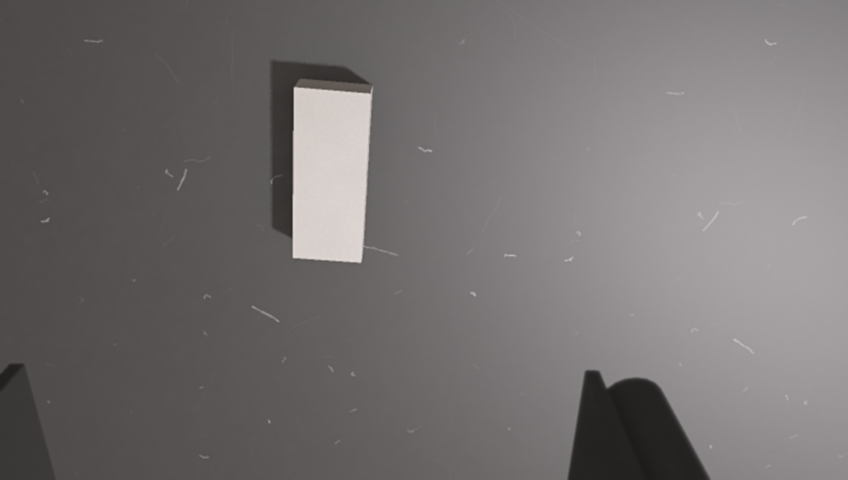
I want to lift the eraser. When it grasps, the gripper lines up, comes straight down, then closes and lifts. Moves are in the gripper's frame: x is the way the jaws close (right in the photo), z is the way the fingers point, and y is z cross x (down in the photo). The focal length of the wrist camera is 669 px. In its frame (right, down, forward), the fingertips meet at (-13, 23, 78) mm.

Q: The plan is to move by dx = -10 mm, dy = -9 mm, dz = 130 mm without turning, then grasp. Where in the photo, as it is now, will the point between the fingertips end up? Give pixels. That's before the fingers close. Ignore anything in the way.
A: (333, 99)

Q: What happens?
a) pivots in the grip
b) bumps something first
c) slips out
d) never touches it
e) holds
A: e
